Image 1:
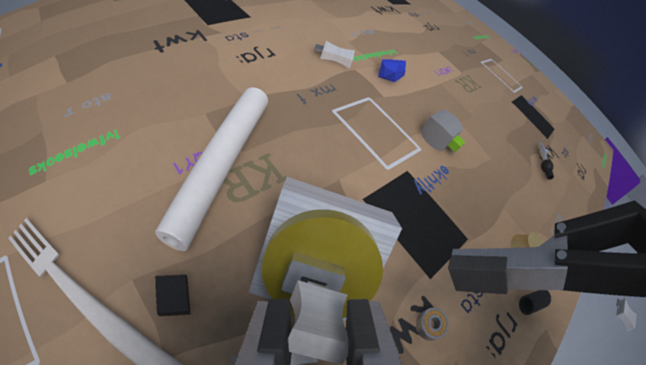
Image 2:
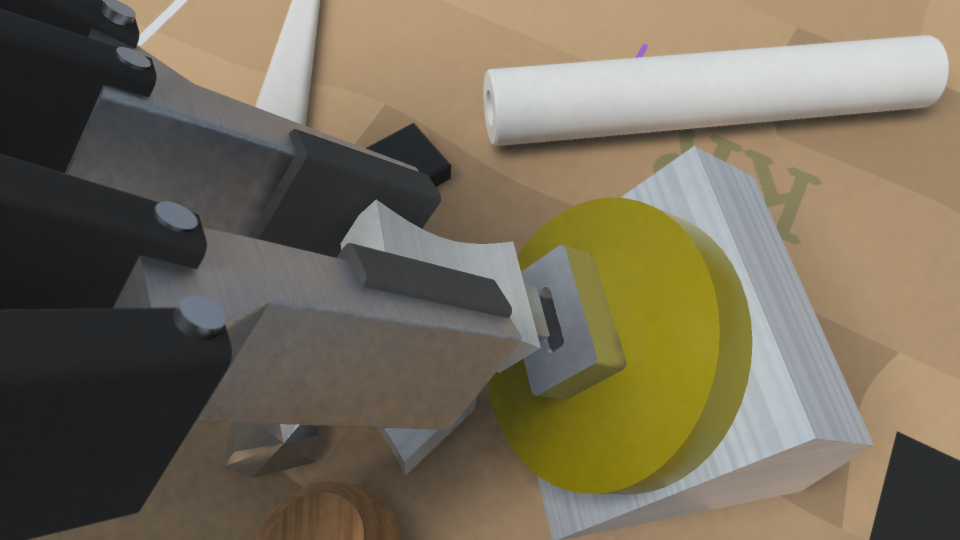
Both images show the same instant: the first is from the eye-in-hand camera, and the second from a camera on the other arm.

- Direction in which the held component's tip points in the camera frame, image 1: [0.00, -0.25, 0.97]
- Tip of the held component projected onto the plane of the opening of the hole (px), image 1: [318, 279]
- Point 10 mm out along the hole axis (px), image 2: [513, 311]
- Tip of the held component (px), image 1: [318, 286]

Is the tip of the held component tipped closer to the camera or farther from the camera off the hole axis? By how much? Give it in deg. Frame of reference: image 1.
0°

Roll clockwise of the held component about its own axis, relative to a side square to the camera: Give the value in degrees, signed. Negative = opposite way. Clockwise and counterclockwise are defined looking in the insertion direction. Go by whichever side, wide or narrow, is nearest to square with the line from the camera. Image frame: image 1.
20

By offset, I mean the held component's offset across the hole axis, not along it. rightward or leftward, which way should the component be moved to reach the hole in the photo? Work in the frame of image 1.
leftward

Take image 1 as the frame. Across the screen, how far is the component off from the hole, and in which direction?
2 mm to the right
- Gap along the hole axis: 6 mm
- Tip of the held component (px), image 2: [539, 314]

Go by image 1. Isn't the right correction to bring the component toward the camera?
No

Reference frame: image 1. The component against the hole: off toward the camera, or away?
toward the camera
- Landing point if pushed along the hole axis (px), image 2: [561, 319]
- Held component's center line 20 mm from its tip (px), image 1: [318, 313]

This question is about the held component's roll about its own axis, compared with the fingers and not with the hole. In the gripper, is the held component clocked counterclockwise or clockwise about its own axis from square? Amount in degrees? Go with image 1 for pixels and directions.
19° clockwise
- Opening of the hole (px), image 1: [313, 283]
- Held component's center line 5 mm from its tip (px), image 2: [521, 309]
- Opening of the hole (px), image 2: [548, 319]

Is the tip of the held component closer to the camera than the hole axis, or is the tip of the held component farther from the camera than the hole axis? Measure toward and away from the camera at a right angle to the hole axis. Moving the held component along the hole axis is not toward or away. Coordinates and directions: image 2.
Closer

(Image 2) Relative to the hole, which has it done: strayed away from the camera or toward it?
toward
